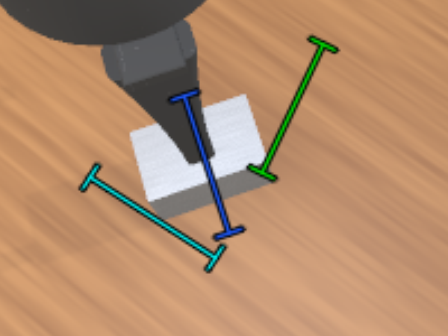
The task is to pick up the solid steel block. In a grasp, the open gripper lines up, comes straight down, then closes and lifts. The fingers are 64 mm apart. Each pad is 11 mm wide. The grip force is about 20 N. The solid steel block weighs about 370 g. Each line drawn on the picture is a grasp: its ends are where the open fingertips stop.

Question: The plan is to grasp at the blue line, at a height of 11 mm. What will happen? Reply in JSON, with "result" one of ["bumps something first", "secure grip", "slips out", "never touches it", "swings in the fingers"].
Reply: {"result": "secure grip"}
